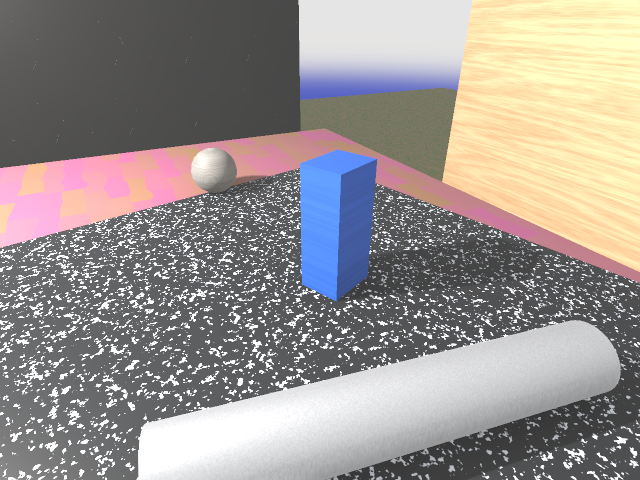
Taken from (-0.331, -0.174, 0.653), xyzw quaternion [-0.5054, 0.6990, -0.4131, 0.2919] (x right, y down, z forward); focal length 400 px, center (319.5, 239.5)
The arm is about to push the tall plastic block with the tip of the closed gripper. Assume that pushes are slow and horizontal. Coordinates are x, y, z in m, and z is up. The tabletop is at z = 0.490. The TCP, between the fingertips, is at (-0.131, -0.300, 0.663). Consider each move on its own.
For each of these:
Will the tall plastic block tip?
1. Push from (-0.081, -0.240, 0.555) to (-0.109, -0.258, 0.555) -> Yes
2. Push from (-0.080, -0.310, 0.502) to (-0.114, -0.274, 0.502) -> No
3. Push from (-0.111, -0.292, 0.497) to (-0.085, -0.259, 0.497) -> No
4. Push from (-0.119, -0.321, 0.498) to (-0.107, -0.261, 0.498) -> No
